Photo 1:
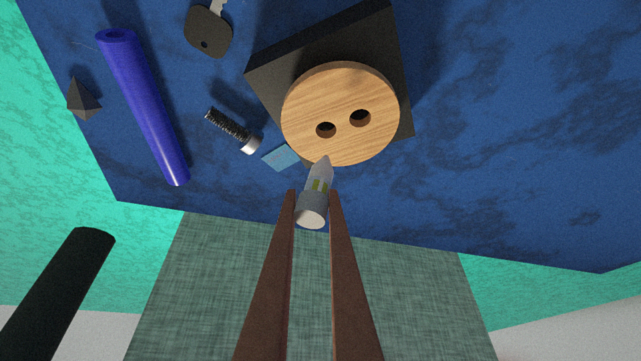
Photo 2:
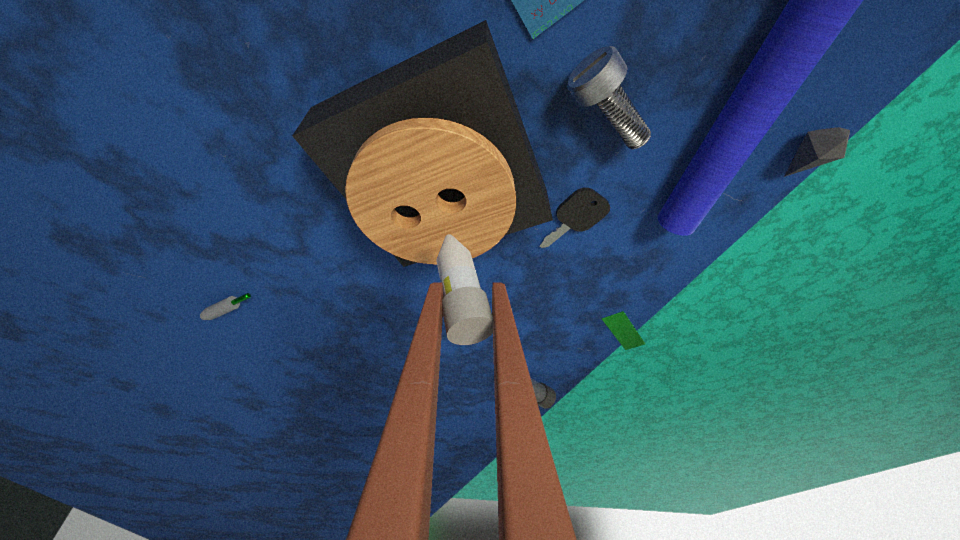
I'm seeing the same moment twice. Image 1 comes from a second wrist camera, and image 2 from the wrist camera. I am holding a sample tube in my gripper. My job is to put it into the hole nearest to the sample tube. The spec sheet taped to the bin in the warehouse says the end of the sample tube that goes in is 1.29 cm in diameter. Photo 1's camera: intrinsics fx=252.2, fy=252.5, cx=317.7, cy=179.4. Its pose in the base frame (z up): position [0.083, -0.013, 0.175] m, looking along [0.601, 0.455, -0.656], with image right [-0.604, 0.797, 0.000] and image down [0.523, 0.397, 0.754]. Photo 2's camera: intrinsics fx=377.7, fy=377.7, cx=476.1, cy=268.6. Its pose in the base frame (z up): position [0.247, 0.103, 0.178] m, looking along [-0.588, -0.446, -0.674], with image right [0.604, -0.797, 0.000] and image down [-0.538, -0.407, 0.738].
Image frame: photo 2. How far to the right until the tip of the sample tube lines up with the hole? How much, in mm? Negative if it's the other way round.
-0.2

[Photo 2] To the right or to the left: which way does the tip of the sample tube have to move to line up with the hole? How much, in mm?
0.2 mm left

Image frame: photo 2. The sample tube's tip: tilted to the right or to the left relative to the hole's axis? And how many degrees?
12° left

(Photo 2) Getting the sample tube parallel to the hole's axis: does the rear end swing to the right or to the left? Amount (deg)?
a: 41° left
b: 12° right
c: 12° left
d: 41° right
c
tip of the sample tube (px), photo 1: (326, 157)
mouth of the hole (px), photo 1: (326, 130)
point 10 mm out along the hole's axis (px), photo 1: (326, 140)
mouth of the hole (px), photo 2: (451, 201)
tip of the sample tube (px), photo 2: (448, 237)
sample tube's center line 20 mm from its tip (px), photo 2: (458, 275)
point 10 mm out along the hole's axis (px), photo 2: (449, 216)
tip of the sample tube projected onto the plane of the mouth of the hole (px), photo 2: (451, 199)
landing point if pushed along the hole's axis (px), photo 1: (325, 131)
